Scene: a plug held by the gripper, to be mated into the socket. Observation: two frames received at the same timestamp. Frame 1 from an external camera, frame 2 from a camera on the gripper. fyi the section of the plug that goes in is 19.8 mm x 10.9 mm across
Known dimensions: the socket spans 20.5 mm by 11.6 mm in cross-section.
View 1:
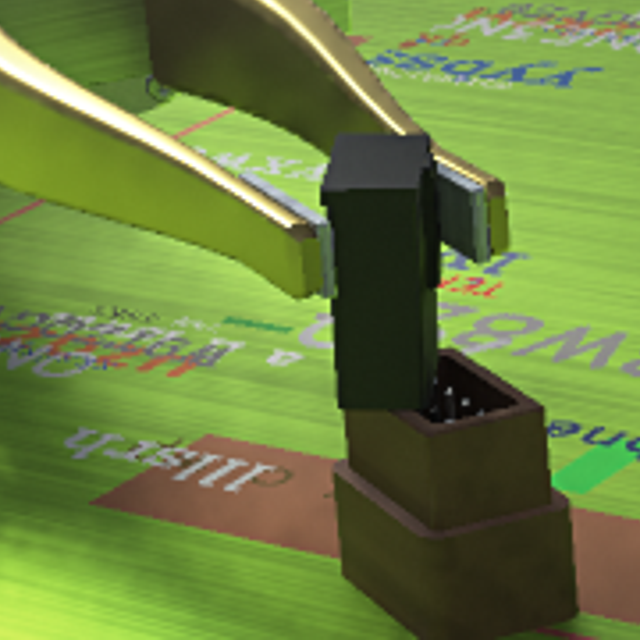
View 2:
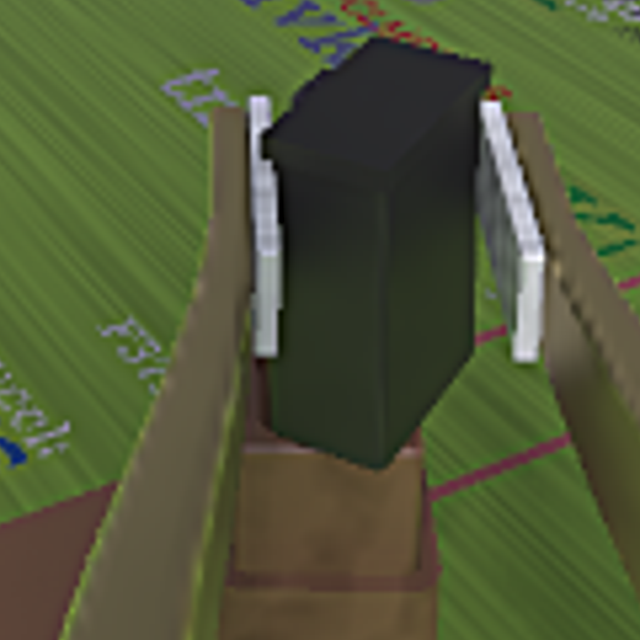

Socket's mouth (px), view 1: [440, 388]
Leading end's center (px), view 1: [389, 381]
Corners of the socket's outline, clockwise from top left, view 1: [360, 373], [445, 353], [522, 404], [434, 425]
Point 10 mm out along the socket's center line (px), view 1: [433, 309]
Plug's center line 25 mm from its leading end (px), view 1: [377, 184]
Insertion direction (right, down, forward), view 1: [0.11, 0.97, 0.20]
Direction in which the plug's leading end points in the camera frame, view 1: [0.09, 0.97, 0.21]
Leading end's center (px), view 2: [374, 391]
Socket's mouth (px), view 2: [321, 359]
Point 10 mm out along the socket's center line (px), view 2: [325, 260]
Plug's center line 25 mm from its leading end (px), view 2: [379, 130]
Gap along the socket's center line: 0.3 mm
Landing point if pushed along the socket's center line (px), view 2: [374, 394]
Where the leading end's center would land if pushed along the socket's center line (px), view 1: [389, 383]
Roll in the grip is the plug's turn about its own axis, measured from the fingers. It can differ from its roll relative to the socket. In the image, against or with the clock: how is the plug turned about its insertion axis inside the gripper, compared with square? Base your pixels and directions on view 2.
with the clock
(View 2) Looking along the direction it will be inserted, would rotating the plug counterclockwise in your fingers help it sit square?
Yes
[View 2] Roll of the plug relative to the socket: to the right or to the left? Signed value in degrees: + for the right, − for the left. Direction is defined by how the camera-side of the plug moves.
-30
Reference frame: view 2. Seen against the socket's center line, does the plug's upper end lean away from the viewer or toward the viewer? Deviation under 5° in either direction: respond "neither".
neither
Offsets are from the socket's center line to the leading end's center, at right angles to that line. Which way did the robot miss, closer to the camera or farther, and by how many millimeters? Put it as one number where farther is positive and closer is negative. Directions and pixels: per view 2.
-4.5 mm
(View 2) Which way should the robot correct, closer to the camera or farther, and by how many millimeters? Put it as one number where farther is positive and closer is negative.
+4.5 mm
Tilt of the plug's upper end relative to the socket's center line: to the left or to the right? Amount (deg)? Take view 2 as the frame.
Left, 1°
